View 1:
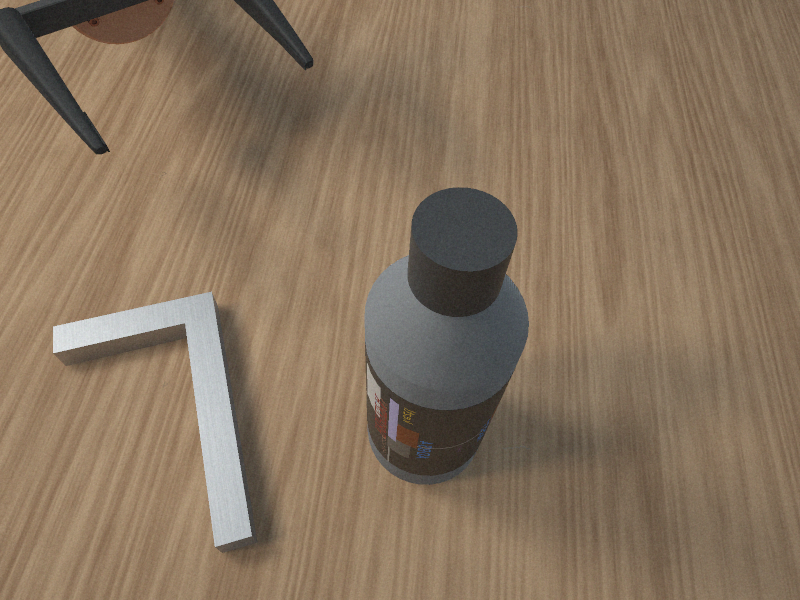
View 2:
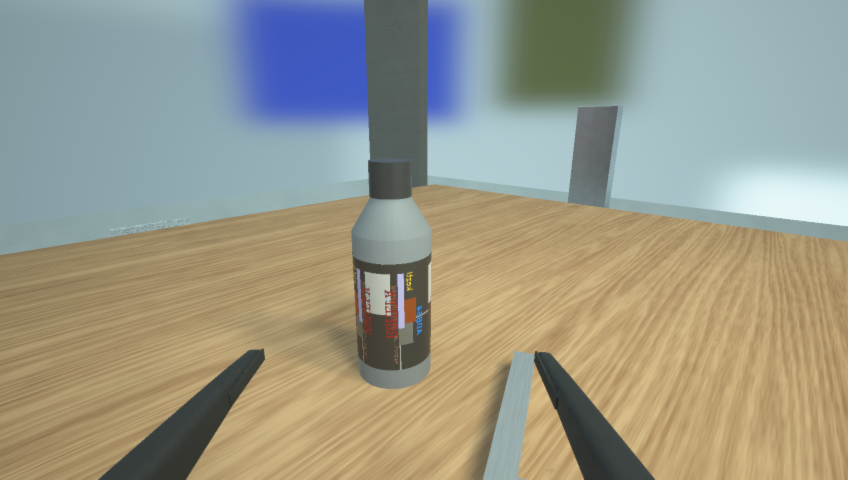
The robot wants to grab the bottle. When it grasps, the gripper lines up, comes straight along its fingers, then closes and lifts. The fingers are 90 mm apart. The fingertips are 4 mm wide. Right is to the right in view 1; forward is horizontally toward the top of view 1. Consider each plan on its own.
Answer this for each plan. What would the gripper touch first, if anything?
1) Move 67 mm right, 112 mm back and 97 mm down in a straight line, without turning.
The table
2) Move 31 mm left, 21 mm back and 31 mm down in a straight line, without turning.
Nothing
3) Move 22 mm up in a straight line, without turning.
Nothing
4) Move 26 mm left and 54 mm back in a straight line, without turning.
Nothing
